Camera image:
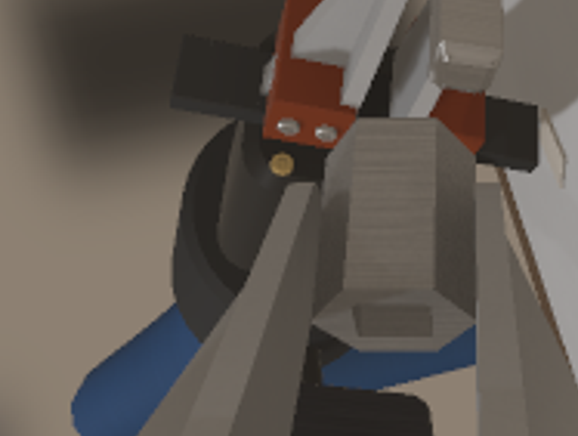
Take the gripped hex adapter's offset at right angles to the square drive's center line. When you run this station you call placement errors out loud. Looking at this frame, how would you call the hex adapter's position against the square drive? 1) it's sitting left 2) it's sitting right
1
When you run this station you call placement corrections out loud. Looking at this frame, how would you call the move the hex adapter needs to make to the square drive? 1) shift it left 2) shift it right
2
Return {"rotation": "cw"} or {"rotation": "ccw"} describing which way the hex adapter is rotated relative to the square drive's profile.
{"rotation": "ccw"}
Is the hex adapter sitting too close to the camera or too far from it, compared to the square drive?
Too far
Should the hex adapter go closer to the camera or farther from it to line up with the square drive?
Closer
